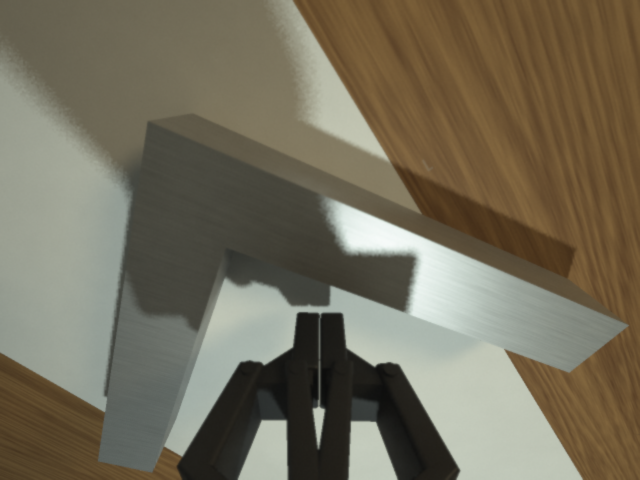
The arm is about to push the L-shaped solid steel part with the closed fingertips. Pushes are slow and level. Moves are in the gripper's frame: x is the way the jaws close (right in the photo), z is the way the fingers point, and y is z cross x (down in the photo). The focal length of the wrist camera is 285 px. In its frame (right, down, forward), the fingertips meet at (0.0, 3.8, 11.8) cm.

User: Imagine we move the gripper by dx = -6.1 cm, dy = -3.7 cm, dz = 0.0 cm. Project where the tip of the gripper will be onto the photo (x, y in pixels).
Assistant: (147, 252)

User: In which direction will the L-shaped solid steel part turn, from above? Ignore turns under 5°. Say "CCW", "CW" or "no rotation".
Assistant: no rotation

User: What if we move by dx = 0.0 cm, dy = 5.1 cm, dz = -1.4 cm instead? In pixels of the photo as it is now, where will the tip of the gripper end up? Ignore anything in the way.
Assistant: (318, 438)

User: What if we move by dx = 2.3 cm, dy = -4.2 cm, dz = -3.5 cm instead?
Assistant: (415, 313)

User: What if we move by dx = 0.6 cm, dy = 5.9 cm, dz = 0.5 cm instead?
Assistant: (329, 408)
